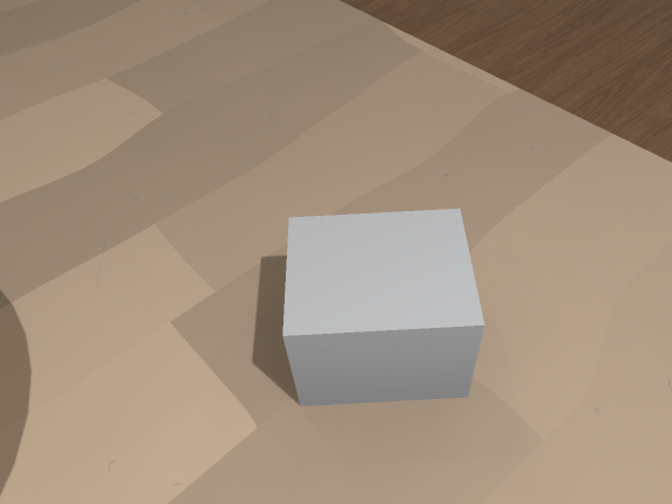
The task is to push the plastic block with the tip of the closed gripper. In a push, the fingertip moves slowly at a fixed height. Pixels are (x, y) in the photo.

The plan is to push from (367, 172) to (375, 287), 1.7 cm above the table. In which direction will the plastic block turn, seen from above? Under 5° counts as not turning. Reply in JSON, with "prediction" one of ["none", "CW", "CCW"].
{"prediction": "none"}

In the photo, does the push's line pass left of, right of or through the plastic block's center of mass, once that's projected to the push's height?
Through it
